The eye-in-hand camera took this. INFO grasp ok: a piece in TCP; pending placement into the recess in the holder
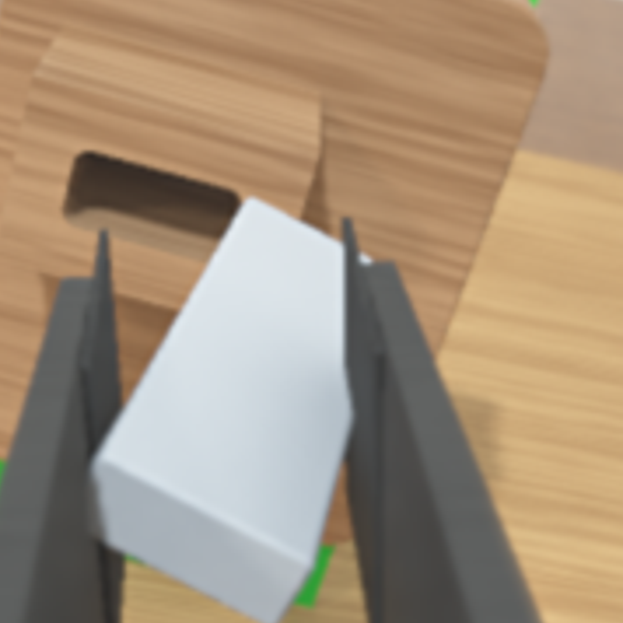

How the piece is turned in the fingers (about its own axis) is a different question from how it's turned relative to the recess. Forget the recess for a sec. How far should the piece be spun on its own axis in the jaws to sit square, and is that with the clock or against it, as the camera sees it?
28.3 degrees against the clock
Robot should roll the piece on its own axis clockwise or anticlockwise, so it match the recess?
anticlockwise
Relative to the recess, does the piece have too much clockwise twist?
Yes.
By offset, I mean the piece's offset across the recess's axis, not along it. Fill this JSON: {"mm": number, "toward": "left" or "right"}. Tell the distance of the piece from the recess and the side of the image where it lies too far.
{"mm": 15.8, "toward": "right"}
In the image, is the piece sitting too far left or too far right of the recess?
Right
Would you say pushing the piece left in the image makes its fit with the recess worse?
No
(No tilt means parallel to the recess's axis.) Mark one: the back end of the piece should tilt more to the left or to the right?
right
